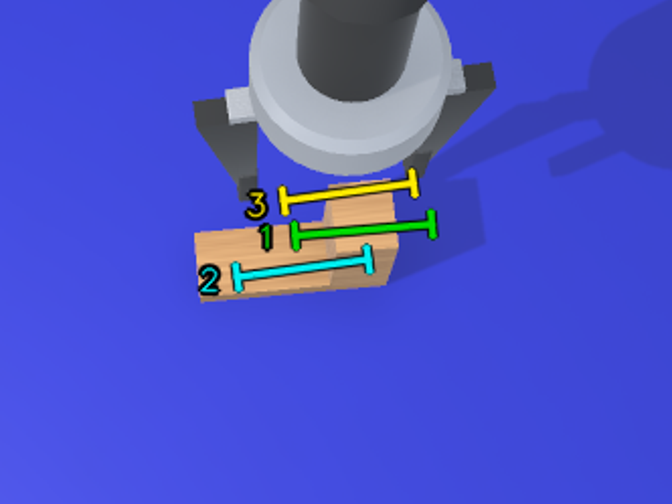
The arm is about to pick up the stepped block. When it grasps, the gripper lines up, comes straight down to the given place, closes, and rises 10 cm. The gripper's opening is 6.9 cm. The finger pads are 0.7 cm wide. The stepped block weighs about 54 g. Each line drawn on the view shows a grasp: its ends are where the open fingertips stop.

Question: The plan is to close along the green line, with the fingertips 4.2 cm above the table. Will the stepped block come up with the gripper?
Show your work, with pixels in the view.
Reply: Open fingertips: (295, 235) and (432, 224)
Way in: clear.
The fingers overlap it by 2.0 cm from their tips.
Width at the pads: 2.9 cm
Once gripped, the pads press on it head-on.
Weight: about 54 g
Center of mass: (332, 243), 1.2 cm horizontally from the middle of where it's gripped
The pads can hold that.
Answer: Yes.
